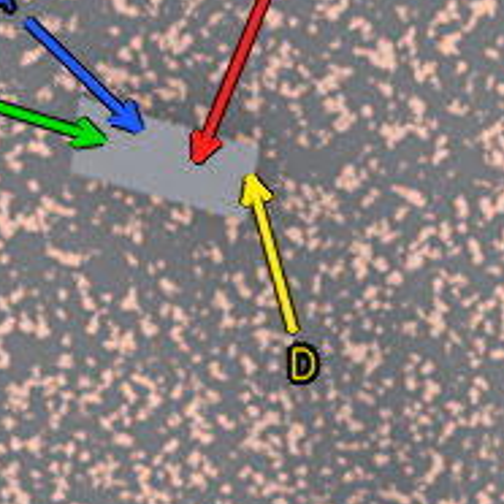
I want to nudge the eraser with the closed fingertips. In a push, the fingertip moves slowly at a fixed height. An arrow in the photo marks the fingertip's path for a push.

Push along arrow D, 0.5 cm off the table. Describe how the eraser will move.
It slides, and turns counterclockwise by about 25° (seen from above).
